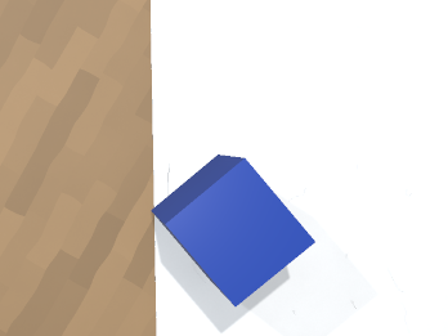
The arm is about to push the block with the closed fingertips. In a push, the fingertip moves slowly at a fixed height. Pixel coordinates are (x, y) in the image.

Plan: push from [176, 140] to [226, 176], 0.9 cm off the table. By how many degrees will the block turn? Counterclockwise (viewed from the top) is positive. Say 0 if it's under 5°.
-33
